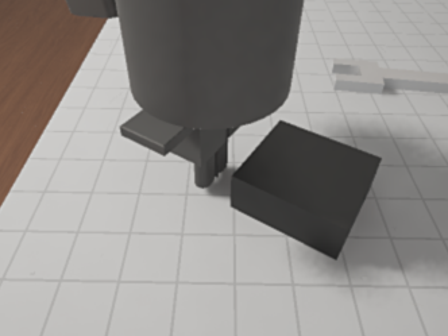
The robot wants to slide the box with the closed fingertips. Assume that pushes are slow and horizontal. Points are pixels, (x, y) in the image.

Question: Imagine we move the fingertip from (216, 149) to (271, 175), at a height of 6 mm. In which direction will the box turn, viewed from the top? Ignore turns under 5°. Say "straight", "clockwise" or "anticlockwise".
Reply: straight
